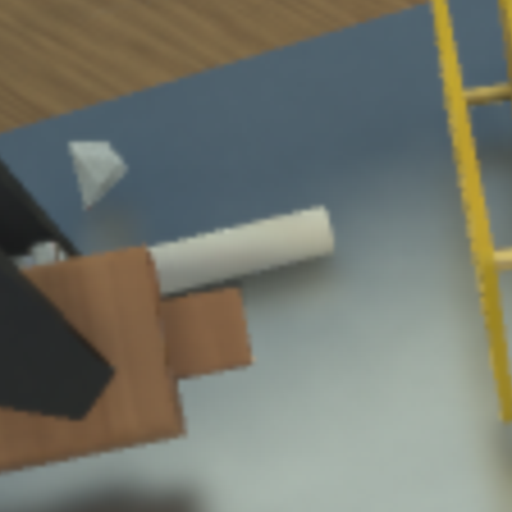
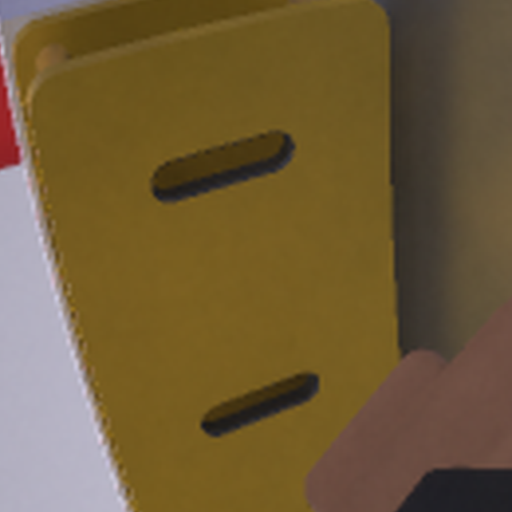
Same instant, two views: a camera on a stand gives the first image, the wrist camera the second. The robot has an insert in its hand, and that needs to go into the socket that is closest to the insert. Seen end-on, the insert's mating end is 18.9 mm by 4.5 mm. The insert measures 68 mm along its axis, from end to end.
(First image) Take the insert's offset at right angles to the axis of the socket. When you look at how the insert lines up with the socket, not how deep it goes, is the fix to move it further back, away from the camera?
Yes
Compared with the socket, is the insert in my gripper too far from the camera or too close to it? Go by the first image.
It's too close to the camera.
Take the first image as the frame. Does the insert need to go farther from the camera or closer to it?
Farther from the camera, by 1.9 mm.
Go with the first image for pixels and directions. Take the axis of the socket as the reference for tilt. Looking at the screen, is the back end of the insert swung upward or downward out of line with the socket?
downward
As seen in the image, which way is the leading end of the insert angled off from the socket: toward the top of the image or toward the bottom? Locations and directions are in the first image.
top
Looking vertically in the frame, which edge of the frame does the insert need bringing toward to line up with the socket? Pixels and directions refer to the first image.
The bottom edge
